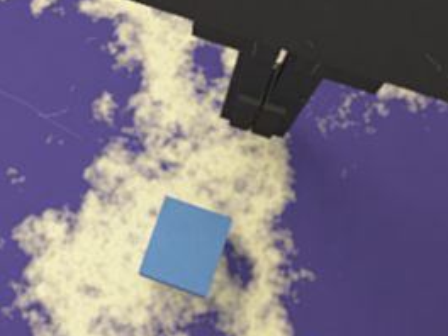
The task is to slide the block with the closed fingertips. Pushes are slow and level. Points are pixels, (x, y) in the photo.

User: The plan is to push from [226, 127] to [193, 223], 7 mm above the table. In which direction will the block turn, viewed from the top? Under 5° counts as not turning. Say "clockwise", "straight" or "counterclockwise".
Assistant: straight
